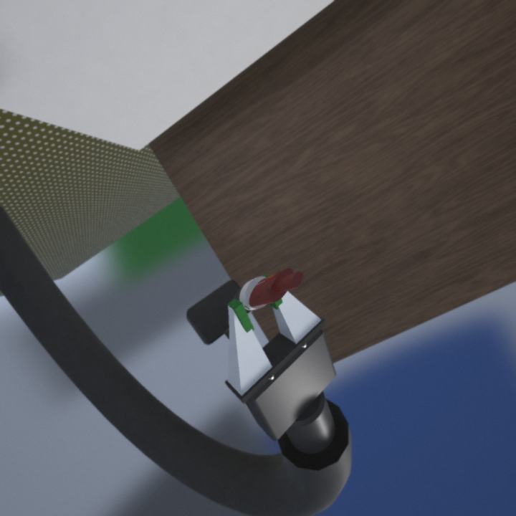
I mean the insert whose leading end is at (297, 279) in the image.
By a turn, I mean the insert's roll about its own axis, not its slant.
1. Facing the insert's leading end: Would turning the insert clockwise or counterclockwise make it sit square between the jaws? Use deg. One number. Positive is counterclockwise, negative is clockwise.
-18.4

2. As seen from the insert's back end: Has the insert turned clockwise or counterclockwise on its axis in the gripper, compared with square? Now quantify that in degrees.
18.4° clockwise

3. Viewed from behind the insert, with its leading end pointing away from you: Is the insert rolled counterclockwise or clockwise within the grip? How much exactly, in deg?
18.4° clockwise
